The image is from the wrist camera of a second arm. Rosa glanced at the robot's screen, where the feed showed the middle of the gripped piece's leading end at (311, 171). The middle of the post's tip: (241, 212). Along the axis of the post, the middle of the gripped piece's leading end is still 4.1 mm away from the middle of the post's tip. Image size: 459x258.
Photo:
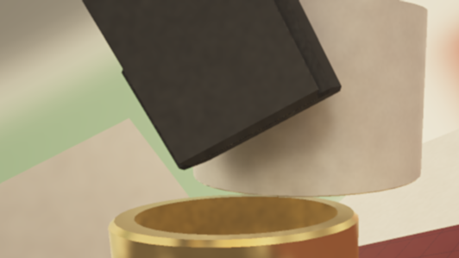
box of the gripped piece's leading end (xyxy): [194, 154, 420, 197]
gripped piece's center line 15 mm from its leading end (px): (309, 94)
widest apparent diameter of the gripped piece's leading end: 226 px
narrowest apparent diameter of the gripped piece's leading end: 43 px
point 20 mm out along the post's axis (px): (235, 82)
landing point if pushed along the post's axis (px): (311, 192)
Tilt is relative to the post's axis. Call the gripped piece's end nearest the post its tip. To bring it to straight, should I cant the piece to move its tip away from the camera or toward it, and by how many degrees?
Tip toward the camera, 4°
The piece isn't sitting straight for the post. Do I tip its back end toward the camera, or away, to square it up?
Away
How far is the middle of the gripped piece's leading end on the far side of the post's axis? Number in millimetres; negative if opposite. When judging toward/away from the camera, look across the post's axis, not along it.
19.7
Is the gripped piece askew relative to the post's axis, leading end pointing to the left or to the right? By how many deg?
right, 1 degree
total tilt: 4 degrees
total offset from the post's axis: 23.3 mm
